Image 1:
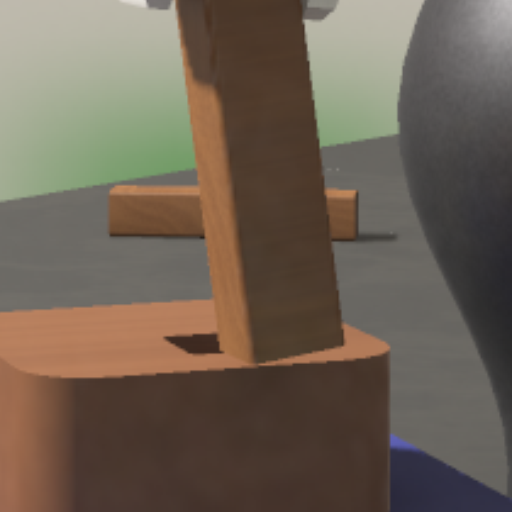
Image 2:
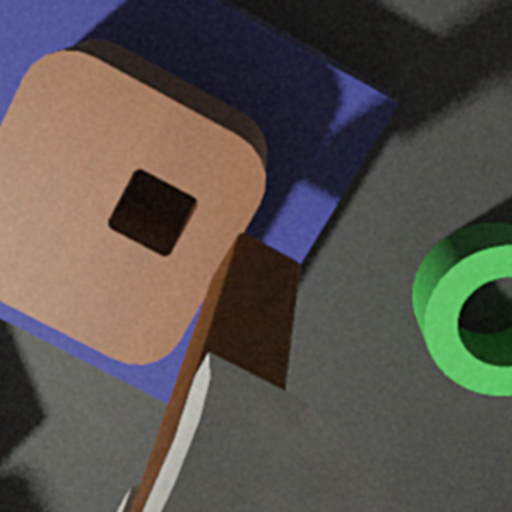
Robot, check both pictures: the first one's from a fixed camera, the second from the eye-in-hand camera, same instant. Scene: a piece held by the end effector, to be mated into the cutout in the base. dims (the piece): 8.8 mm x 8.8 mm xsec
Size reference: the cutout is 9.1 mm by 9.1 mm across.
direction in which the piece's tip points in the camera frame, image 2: [0.14, -0.35, 0.93]
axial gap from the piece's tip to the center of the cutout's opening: 2.3 mm
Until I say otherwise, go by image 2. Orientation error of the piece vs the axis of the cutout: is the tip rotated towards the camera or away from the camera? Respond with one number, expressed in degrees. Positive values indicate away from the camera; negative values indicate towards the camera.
-7
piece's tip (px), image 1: [281, 347]
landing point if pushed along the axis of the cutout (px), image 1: [281, 373]
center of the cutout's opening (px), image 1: [222, 342]
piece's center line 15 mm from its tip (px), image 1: [259, 174]
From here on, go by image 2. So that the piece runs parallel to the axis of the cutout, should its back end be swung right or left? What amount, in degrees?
3° right
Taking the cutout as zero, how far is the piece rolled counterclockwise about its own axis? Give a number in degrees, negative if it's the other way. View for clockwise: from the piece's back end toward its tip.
0
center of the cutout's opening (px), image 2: [152, 213]
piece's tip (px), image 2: [255, 274]
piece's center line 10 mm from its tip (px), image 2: [244, 317]
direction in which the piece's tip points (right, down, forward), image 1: [0.13, 0.99, 0.03]
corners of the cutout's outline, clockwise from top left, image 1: [159, 336], [252, 330], [287, 348], [191, 355]
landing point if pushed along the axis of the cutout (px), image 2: [255, 266]
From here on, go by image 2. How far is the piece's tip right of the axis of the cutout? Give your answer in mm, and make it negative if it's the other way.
14.4
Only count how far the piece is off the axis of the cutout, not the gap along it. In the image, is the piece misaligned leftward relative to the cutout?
No
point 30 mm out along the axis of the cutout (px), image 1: [223, 13]
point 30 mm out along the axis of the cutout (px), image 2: [96, 321]
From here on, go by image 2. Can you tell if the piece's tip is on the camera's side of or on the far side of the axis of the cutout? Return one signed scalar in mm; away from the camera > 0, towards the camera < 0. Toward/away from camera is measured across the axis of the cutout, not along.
3.3
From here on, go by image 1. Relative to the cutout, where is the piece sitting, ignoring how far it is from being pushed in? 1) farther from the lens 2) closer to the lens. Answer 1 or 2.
2
